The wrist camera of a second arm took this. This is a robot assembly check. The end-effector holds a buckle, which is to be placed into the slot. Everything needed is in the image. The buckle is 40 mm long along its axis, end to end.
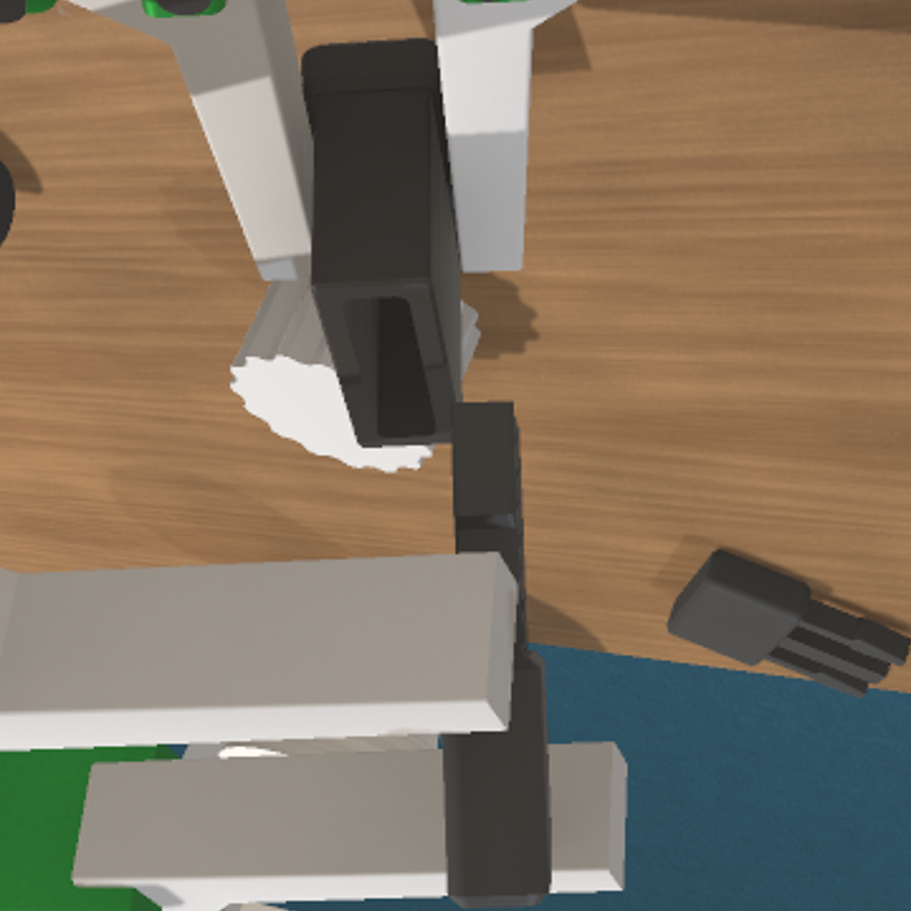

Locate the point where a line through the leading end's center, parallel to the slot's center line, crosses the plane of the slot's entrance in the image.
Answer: (484, 277)
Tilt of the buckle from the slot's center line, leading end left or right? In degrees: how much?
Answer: Left, 1°
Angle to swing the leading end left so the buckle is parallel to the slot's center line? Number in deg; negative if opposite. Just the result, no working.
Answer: -1
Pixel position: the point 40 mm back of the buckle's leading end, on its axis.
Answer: (504, 876)
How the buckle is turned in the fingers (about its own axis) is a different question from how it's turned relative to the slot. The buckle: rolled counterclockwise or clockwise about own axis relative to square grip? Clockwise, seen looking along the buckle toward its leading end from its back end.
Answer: Clockwise
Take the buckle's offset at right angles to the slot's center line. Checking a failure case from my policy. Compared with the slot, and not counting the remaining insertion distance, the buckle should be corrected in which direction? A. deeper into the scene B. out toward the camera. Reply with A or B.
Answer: A
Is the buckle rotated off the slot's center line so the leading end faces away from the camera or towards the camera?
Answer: Towards
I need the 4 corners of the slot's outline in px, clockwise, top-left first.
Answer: (339, 299), (407, 295), (438, 435), (378, 438)
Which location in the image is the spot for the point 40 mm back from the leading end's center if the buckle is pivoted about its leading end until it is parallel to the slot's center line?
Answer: (497, 865)
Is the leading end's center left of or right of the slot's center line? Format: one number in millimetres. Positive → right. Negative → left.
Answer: 8.9
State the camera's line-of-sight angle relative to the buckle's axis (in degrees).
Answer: 84°
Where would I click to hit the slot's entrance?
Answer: (392, 372)
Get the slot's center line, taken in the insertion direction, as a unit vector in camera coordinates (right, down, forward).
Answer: [-0.02, -0.88, 0.47]
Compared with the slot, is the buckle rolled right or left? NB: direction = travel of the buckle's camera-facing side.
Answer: Right
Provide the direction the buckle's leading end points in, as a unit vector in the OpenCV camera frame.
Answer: [-0.04, -0.99, 0.12]
